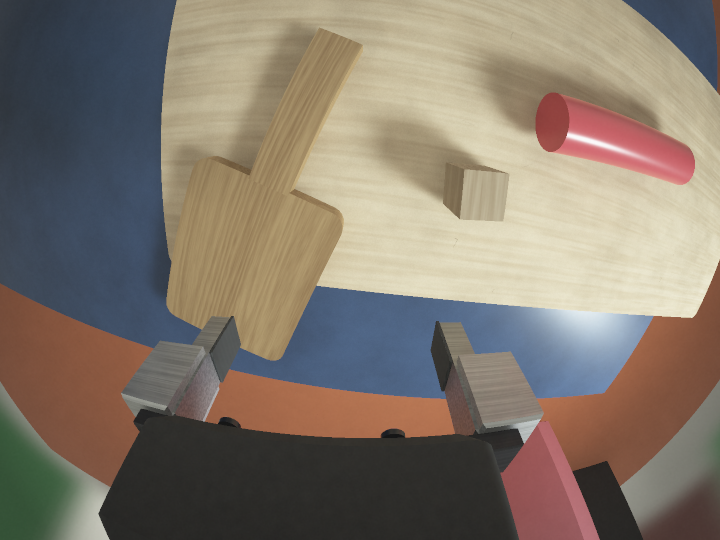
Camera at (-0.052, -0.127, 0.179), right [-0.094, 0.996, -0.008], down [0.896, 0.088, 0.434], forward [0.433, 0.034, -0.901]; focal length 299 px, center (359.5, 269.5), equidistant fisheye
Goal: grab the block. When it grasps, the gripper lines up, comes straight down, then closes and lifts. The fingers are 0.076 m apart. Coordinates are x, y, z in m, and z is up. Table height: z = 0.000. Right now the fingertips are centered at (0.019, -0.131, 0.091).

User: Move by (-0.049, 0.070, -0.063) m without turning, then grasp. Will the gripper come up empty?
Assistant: No

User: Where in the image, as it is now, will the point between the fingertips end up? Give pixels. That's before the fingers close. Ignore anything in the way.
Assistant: (481, 194)
